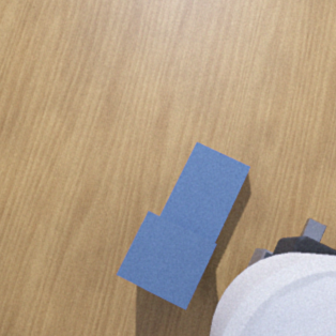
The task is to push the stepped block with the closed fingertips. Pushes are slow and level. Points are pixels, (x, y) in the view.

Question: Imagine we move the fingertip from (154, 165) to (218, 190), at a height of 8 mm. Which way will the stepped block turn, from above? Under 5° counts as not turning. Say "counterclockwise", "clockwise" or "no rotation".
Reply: clockwise
